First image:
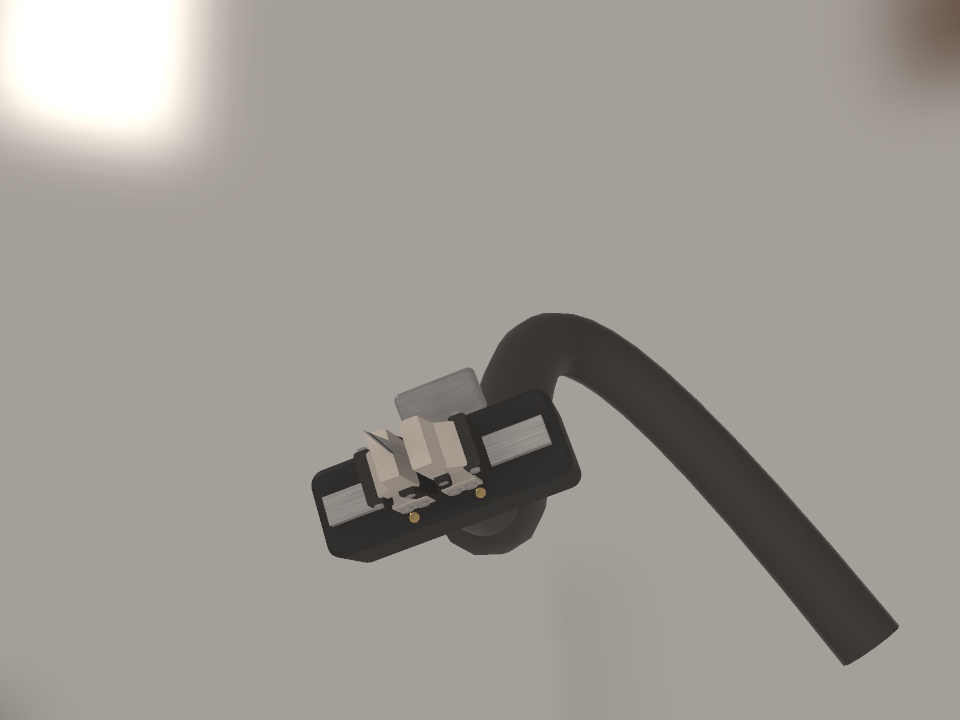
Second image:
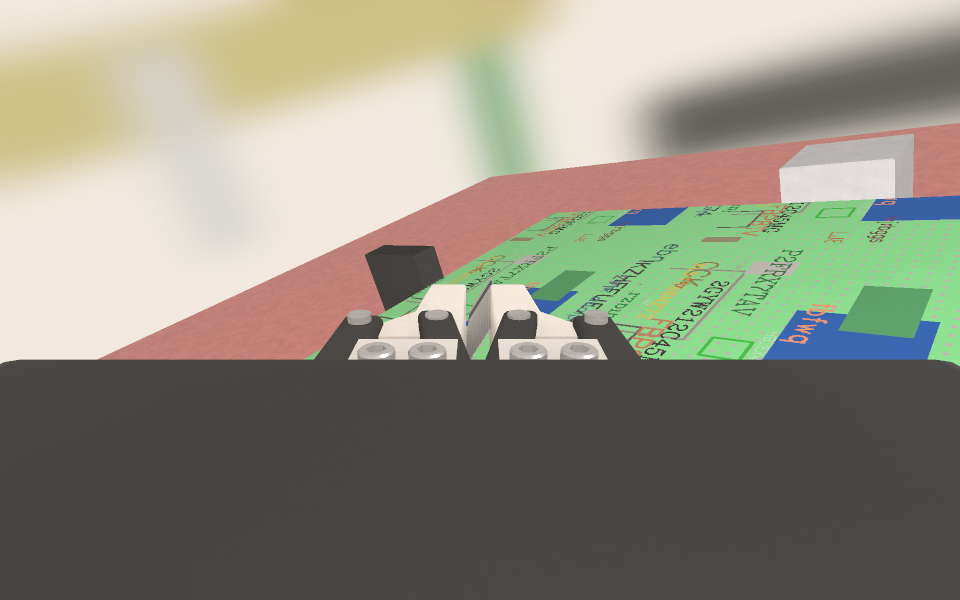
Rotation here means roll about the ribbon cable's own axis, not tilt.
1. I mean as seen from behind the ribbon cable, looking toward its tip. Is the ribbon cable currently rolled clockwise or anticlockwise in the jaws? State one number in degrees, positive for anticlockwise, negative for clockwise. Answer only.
-31
